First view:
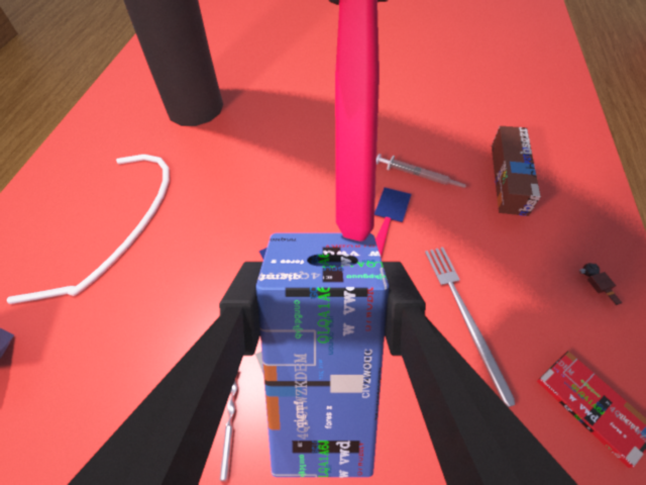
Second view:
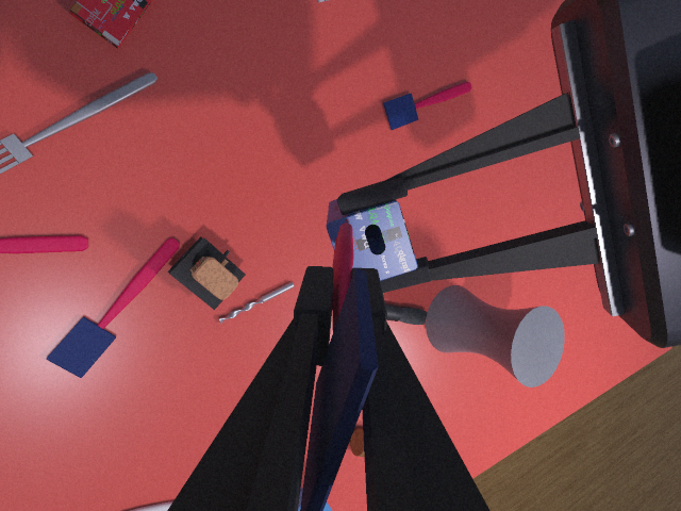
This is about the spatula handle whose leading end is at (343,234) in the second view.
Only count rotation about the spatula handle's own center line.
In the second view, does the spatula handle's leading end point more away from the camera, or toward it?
away
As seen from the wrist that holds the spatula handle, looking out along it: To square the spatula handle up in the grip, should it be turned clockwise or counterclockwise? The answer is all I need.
counterclockwise
